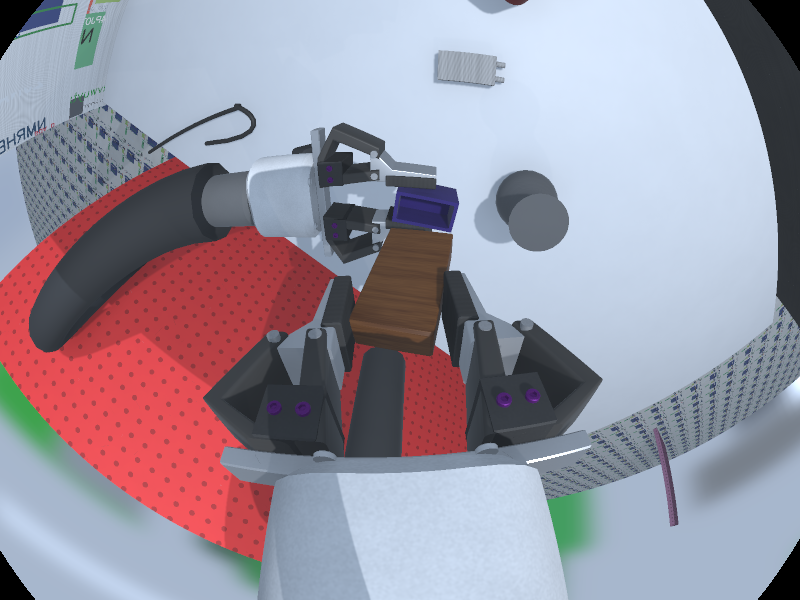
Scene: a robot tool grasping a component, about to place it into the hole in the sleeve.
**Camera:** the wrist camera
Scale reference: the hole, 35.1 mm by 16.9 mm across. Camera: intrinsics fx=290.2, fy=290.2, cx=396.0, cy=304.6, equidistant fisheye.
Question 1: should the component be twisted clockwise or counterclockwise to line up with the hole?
clockwise

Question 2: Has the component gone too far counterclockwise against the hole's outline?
Yes

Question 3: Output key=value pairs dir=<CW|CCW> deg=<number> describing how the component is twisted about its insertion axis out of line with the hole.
dir=CCW deg=11

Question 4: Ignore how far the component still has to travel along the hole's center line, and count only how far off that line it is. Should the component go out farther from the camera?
No

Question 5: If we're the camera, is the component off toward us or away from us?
away from us

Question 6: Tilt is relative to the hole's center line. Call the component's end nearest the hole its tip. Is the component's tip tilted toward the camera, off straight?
Yes.

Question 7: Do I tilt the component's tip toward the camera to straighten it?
No.

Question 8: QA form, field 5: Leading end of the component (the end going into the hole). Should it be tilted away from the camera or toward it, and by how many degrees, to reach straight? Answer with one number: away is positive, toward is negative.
7°

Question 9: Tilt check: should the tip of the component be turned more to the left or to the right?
left
